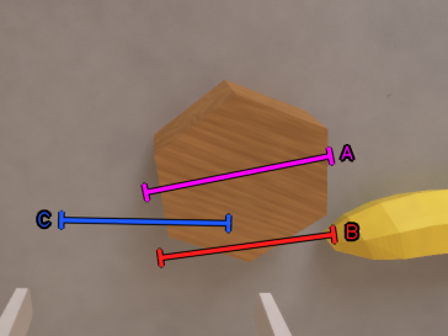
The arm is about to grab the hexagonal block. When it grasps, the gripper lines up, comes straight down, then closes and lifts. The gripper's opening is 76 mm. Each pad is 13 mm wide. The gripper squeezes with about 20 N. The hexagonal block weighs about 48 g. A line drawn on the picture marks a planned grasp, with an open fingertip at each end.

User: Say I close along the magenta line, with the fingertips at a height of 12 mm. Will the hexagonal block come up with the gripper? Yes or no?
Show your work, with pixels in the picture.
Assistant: Open fingertips: (145, 192) and (330, 156)
Way in: clear.
The fingers overlap it by 11 mm from their tips.
Width at the pads: 63 mm
Once gripped, the pads press on it head-on.
Weight: about 48 g
Center of mass: (237, 173), 1 mm horizontally from the middle of where it's gripped
The pads can hold that.
Answer: Yes
